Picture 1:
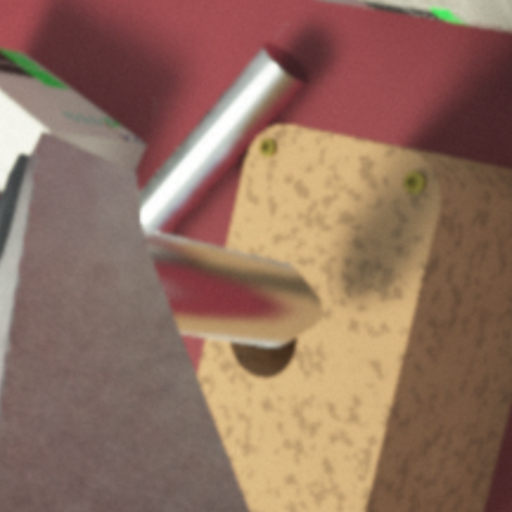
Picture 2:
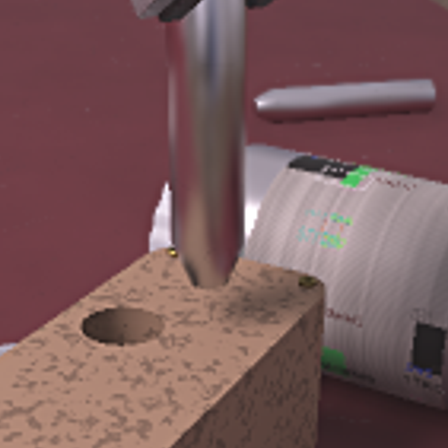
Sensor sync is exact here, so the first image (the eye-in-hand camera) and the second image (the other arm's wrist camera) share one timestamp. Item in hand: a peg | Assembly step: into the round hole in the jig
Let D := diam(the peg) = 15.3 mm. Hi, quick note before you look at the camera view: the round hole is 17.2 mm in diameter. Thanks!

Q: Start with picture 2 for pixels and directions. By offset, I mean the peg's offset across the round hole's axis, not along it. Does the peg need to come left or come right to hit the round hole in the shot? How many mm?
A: Left, 17.6 mm
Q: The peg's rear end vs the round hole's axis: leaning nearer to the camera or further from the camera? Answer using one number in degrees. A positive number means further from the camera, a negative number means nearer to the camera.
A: +8
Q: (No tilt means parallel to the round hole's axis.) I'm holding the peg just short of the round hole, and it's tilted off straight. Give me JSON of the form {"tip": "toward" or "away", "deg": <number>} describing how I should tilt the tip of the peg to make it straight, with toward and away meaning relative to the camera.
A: {"tip": "away", "deg": 8}
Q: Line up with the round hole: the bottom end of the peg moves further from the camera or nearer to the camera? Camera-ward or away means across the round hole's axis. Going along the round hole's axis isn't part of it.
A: nearer
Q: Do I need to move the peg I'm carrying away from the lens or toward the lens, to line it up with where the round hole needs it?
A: I need to move it toward the lens.
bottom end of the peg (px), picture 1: [305, 309]
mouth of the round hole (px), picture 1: [261, 335]
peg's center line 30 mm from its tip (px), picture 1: [192, 288]
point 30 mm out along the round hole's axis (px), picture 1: [160, 342]
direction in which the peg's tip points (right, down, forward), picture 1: [0.74, 0.20, 0.64]
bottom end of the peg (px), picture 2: [209, 283]
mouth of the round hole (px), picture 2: [123, 325]
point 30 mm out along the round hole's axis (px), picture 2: [119, 187]
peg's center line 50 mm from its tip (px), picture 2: [205, 28]
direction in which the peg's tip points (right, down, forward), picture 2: [-0.01, 0.92, 0.38]
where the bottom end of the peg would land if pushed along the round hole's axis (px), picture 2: [208, 321]
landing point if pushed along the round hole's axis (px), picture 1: [332, 308]
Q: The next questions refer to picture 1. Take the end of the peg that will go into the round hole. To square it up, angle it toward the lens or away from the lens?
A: Away from the lens
